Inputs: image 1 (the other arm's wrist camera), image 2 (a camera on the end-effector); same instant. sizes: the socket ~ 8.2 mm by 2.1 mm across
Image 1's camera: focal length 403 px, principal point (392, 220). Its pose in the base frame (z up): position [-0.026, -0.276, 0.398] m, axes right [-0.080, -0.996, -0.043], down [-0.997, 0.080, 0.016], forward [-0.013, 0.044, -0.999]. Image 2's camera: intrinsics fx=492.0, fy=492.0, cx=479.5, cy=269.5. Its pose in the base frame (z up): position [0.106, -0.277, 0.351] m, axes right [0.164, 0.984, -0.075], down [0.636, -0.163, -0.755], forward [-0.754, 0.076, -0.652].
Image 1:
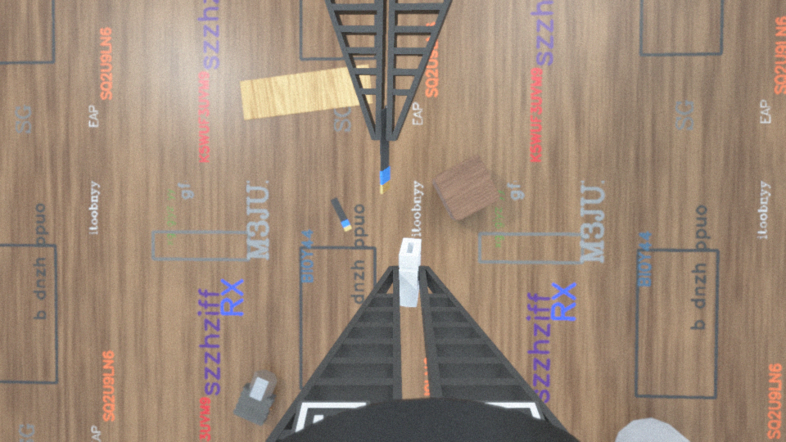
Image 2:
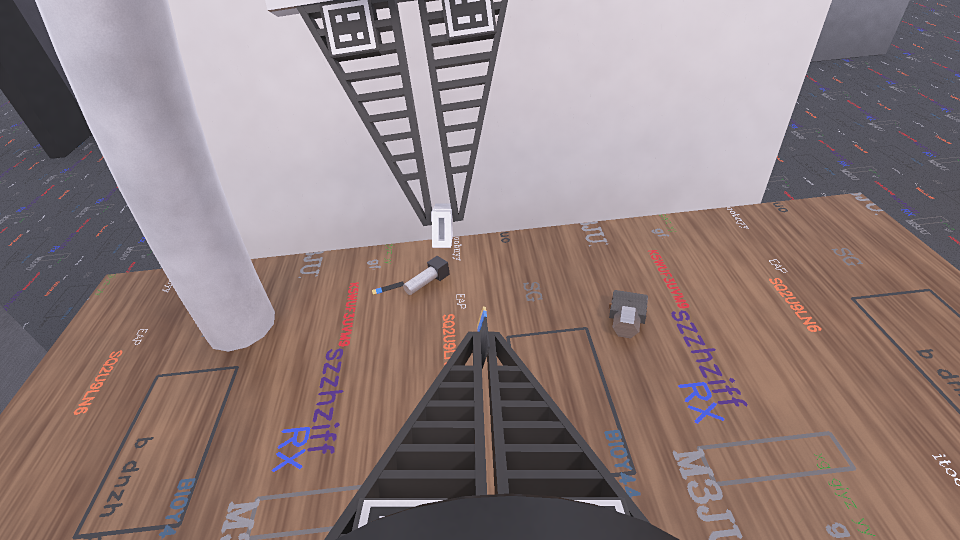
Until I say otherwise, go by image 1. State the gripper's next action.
Turn the gripped flat cable 17 deg anticlockwise, as seen from its back end. Shift the gripped flat cable 10.2 mm to the right and 31.0 mm nearer to the camera. Then slide it straight in.
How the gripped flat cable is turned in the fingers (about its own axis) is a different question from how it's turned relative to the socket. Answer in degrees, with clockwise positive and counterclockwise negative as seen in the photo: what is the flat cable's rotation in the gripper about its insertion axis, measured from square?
+16°
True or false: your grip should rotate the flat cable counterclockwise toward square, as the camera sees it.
True
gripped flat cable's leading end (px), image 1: (385, 190)
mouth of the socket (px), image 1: (410, 247)
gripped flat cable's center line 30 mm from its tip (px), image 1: (384, 120)
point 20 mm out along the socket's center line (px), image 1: (411, 197)
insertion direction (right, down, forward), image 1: [0.00, 0.90, 0.45]
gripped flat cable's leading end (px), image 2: (481, 316)
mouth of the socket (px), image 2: (441, 229)
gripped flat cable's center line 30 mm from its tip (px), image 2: (484, 351)
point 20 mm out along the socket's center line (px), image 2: (438, 241)
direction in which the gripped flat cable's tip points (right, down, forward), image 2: [-0.03, -0.26, 0.97]
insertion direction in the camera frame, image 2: [-0.03, -0.26, 0.97]
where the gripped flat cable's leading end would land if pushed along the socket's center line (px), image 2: (480, 306)
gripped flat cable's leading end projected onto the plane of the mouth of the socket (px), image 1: (385, 211)
